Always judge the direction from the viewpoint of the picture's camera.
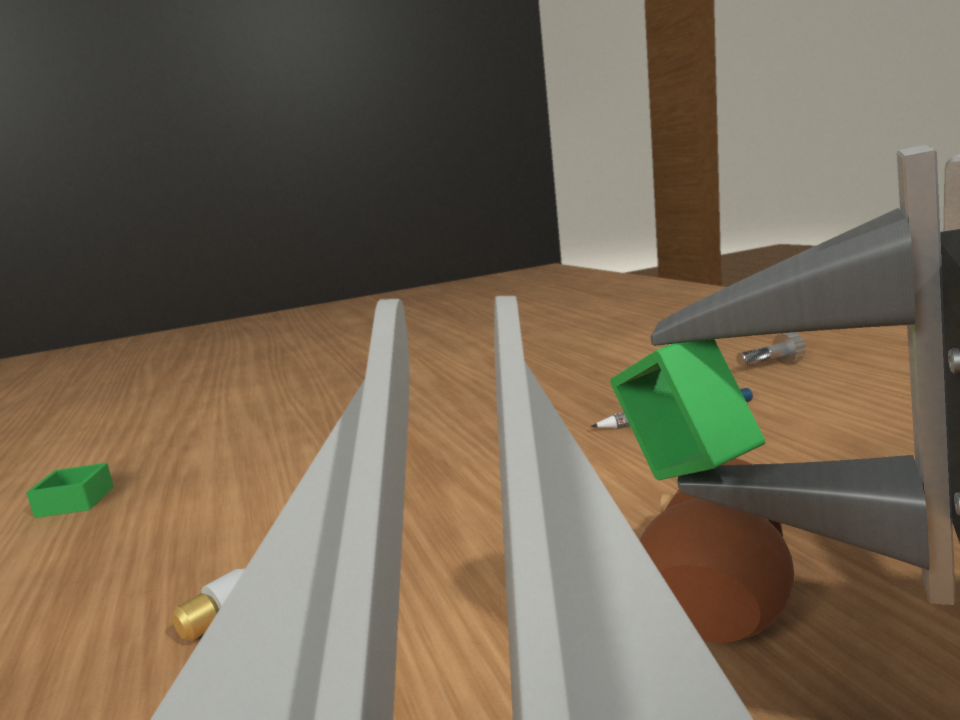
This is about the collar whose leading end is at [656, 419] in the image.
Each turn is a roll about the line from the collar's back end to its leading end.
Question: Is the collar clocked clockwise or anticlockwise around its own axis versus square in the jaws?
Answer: anticlockwise
